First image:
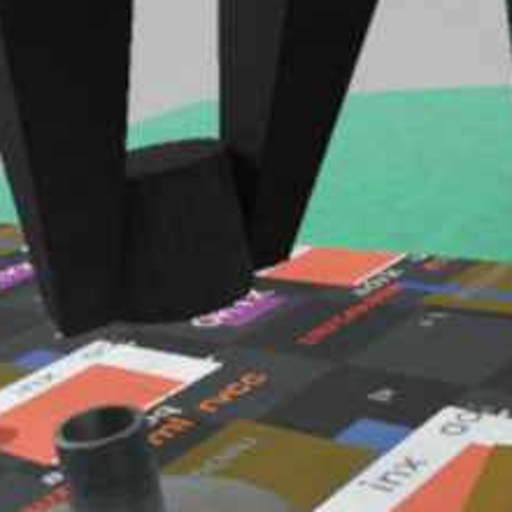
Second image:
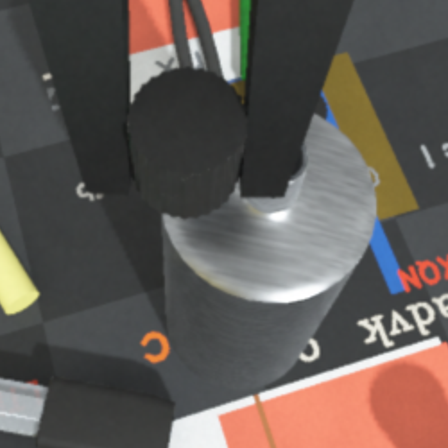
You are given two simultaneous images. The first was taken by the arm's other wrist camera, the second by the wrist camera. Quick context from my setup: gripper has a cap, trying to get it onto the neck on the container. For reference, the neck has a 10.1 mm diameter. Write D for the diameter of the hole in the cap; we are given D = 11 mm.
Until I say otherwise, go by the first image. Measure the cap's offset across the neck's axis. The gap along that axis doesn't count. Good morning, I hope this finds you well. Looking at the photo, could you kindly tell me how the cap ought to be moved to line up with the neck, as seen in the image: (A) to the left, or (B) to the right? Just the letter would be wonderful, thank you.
A

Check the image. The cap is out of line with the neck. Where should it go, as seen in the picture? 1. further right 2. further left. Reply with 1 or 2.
2

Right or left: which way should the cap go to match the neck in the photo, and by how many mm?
Left, 12.1 mm

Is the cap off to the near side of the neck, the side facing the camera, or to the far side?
far

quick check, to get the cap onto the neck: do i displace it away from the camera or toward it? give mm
toward the camera, 11.2 mm

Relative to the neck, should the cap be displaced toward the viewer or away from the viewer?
Toward the viewer
